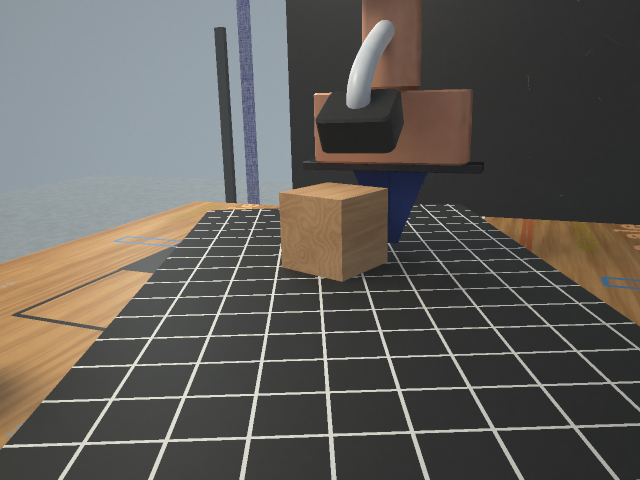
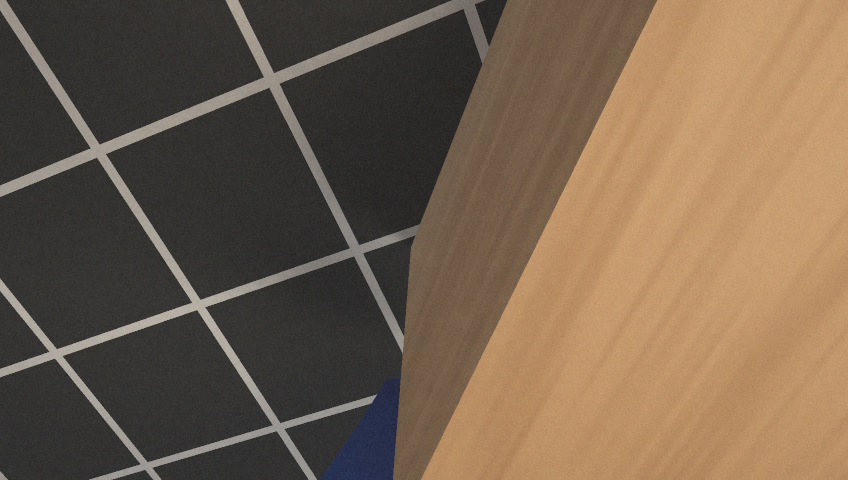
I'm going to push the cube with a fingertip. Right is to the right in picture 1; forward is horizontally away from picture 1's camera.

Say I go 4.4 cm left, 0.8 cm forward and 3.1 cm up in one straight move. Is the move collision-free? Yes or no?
No
